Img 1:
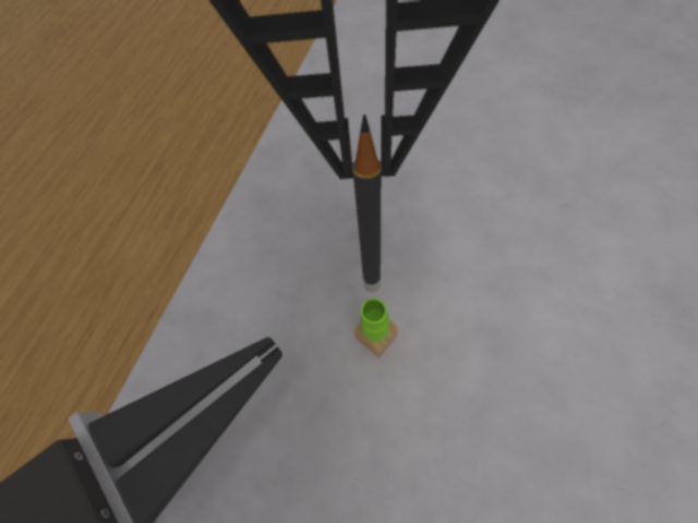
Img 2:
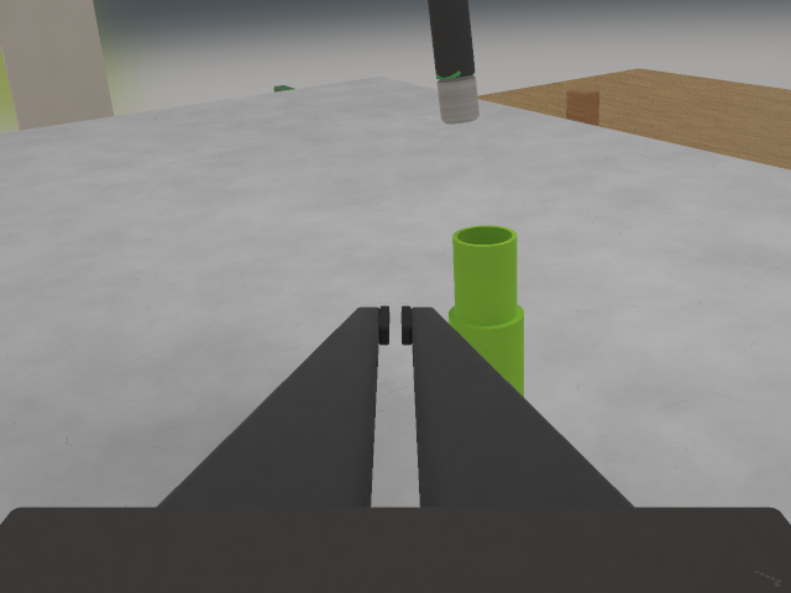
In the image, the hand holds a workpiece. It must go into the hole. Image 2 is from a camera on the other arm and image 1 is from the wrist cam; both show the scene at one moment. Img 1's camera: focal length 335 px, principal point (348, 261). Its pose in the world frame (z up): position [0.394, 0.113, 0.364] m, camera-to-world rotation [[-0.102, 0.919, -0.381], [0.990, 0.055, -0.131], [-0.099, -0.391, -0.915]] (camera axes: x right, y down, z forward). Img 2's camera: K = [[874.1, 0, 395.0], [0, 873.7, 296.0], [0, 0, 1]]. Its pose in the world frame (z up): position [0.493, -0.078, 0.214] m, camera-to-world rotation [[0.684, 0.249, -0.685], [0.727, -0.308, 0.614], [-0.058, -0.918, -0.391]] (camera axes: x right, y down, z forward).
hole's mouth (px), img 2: (484, 235)
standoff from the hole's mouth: 0.0324 m
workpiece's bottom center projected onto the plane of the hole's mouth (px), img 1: (373, 300)
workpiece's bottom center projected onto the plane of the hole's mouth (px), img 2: (463, 230)
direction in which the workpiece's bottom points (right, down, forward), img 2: [0.13, 0.94, 0.31]
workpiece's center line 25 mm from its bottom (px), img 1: (371, 266)

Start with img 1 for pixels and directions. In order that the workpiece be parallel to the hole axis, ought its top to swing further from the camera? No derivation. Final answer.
no

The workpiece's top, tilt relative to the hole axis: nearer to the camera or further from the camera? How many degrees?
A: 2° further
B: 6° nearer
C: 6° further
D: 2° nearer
C
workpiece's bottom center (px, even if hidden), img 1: (372, 285)
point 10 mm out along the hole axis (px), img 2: (484, 202)

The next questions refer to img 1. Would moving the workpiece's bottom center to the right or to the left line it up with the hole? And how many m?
0.0009 m left

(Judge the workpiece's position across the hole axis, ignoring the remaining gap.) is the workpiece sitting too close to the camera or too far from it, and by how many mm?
too far from the camera, 7.6 mm
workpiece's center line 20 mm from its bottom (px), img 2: (452, 47)
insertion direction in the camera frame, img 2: [0.06, 0.92, 0.39]
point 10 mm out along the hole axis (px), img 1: (373, 306)

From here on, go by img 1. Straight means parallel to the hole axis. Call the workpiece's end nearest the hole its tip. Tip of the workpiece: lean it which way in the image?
Right

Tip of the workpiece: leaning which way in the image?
Left
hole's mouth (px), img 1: (373, 310)
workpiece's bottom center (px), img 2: (460, 121)

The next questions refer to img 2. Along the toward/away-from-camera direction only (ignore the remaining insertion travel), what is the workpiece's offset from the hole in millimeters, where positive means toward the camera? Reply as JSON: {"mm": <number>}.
{"mm": -4.8}

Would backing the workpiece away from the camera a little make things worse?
Yes
